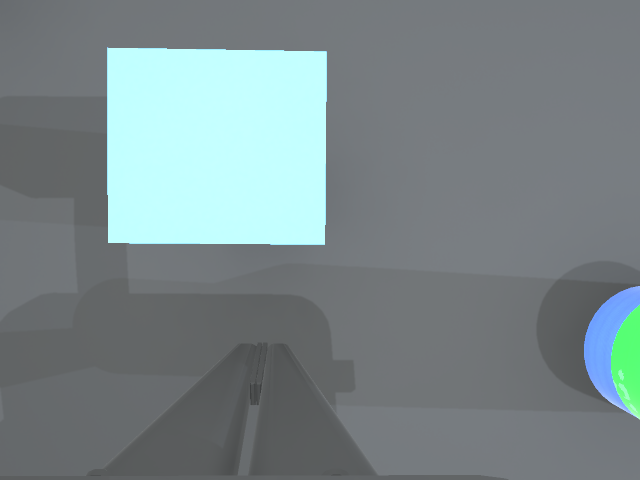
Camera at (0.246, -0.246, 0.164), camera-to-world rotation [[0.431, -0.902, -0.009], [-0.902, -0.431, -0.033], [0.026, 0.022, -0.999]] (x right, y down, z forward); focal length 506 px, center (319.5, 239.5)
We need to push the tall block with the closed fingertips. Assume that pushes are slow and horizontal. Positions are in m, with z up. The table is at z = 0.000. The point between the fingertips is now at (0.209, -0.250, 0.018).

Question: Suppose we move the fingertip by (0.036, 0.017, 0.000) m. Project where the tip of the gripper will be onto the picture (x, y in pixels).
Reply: (264, 215)

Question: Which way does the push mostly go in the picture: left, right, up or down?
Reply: up

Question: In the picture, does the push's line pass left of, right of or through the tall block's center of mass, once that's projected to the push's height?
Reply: Through it

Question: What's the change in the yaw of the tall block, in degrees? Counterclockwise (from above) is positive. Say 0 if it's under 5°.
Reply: 0

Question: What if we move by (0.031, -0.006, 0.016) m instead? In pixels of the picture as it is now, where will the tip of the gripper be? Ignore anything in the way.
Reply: (331, 268)

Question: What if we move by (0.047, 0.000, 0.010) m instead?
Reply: (334, 204)

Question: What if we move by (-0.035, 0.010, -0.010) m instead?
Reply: (188, 432)
